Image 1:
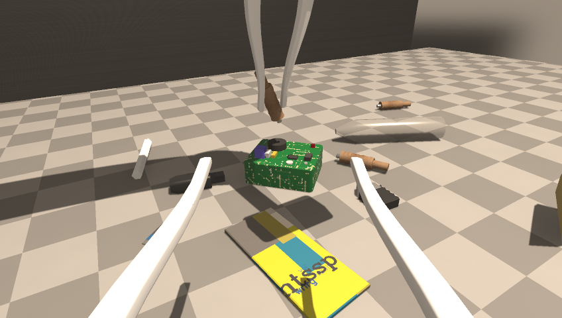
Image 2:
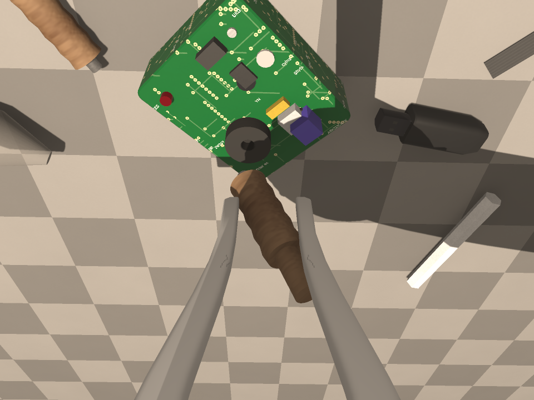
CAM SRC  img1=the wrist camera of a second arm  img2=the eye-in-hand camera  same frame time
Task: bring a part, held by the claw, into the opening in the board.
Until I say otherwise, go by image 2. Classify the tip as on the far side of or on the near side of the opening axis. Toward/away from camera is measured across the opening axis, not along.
near side

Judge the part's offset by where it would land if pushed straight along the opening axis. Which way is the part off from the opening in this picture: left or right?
left

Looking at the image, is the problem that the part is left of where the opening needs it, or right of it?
It's left of it.

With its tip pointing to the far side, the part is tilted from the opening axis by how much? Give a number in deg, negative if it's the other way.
3

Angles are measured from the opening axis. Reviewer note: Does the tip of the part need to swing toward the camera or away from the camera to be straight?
The tip needs to swing 3° toward the camera.

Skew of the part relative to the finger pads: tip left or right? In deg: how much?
left, 22 degrees

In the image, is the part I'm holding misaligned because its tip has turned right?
No

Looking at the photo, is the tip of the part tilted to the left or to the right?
To the left.

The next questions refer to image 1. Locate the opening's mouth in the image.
(277, 141)

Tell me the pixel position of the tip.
(279, 121)

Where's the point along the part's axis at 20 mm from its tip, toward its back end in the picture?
(271, 102)

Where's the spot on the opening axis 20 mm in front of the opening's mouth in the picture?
(276, 121)

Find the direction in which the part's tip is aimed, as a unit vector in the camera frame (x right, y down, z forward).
[0.33, 0.72, 0.61]

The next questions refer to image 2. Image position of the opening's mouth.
(247, 145)

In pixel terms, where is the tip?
(243, 175)

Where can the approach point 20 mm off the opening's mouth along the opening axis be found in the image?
(246, 182)

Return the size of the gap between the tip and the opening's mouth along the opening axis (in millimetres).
20.6 mm

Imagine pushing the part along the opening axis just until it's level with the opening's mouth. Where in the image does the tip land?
(245, 137)

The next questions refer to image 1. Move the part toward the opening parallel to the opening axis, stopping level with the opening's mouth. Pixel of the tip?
(280, 143)

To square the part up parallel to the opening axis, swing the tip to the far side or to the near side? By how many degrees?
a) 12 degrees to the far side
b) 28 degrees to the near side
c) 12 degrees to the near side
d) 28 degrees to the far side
c

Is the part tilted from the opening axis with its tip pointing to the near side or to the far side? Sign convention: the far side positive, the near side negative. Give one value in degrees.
12
